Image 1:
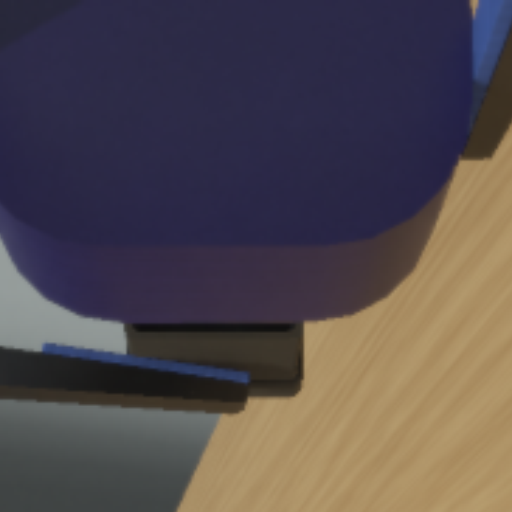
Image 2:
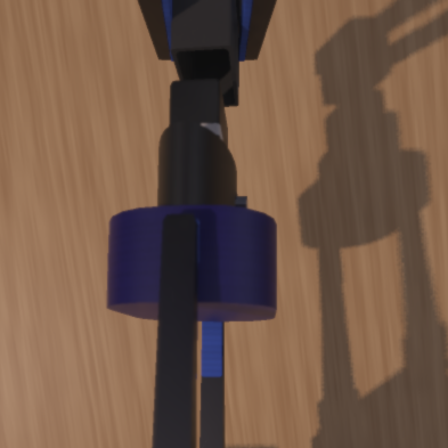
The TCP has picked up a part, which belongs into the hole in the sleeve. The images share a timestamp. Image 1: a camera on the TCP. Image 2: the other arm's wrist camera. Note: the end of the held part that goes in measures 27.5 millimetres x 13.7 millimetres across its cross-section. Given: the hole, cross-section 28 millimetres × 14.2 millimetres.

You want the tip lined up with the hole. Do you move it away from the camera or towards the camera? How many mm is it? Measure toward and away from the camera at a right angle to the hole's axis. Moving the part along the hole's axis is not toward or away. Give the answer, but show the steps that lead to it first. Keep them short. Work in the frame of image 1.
Image 1: tip at [217, 283], hole at [213, 289]
Image 2: tip at [201, 105], hole at [208, 80]
Let g be the gap along the axis, d the offset away from image 1's camera, and s the offset to the right in image 1
s ≈ 0.7 mm
In image 1 it looks 0.9 mm out along the axis: 0.38 g + 0.92 d = 0.9
In image 2 it looks 6.6 mm out along the axis: 0.85 g - 0.08 d + 0.52 s = 6.6
Solving: g = 7.2 mm, d = -2.0 mm
So: Away, 2.0 mm
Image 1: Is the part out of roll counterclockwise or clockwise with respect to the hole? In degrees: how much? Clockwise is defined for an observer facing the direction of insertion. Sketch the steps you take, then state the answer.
Across its tip, its midline runs from [138, 284] to [297, 283]
Matched to the hole, that would run from [138, 284] to [297, 283]
So it's rolled about 0°
So: 0 degrees
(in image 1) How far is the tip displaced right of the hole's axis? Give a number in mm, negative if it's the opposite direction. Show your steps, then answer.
Tip at [217, 283], hole at [213, 289]
Gap along the axis ≈ 7.1 mm
Pushed straight in, it lands at [218, 301]
Its miss has a component of 4.4 px right
Scale that way ≈ 5.88 px/mm
Offset = 4.4 / 5.88 = 0.7 mm
So: 0.7
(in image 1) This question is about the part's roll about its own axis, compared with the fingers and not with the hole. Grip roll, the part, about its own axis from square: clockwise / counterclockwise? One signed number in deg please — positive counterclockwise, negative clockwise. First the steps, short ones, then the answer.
Across its tip, its midline runs from [138, 284] to [297, 283]
Square in the fingers, that would run from [138, 284] to [297, 283]
So it's rolled about 0°
So: 0
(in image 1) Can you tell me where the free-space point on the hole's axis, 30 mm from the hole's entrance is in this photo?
[211, 204]
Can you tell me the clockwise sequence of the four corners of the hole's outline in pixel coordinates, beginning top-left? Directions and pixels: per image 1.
[130, 248], [295, 247], [296, 331], [131, 331]
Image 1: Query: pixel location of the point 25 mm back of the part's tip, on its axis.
[216, 211]
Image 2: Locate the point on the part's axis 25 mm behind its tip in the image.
[200, 187]
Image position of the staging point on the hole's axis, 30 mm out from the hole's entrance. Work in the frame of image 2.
[206, 179]
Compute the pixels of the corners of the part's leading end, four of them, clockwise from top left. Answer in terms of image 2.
[170, 80], [219, 78], [227, 125], [186, 127]
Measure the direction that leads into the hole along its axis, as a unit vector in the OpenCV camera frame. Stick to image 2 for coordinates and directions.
[0.01, -0.99, 0.10]
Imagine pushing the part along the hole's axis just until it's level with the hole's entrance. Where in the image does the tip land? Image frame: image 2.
[201, 82]
